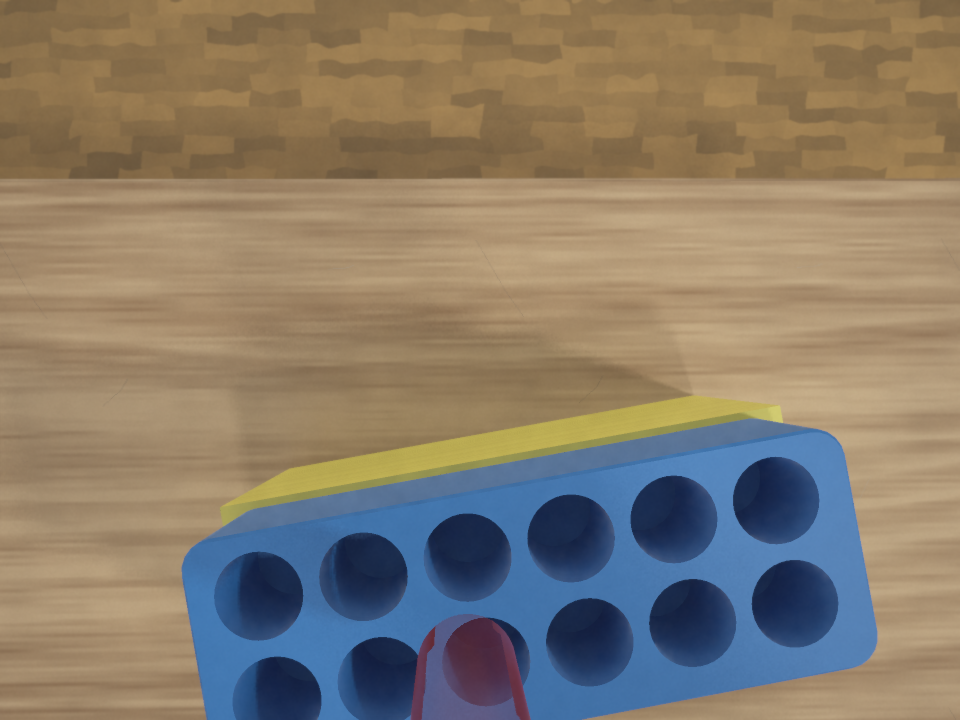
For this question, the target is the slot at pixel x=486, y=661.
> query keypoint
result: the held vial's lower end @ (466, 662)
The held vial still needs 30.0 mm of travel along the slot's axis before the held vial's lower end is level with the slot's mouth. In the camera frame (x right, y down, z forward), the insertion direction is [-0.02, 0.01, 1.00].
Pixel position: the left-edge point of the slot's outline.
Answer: (442, 663)
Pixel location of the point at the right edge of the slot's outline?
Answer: (530, 660)
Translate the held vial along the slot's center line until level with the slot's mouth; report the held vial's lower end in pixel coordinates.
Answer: (467, 614)
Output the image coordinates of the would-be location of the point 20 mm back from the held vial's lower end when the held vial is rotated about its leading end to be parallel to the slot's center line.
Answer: (466, 705)
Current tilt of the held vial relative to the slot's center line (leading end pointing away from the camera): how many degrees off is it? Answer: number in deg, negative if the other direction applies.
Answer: 1
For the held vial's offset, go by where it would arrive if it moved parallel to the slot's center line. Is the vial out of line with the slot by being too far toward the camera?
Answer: Yes
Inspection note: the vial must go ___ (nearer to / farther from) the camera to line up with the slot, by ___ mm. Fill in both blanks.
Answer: Farther from, 13.7 mm
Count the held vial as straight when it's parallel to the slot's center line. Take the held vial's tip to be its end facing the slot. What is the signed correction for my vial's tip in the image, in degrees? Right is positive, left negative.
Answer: 2°
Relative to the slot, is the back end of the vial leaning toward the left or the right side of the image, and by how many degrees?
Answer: Toward the right side, 2 degrees
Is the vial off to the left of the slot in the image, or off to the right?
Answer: It's off to the left.
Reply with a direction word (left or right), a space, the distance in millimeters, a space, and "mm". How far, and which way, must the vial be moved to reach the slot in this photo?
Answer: right 5.2 mm
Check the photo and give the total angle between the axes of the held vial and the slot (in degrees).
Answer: 2 degrees
